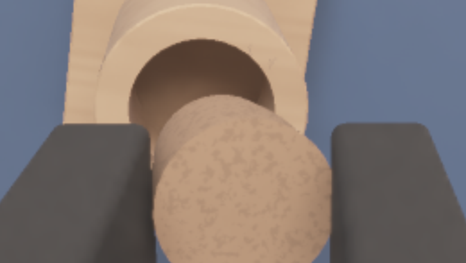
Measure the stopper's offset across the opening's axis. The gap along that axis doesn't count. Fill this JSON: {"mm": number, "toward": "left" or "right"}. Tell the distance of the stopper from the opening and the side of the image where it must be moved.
{"mm": 2, "toward": "left"}
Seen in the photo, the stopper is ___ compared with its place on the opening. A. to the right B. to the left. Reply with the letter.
A
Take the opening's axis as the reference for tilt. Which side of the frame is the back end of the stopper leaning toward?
Right
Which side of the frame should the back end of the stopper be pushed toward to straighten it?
Left
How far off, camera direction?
5 mm too far from the camera.
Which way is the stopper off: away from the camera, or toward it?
away
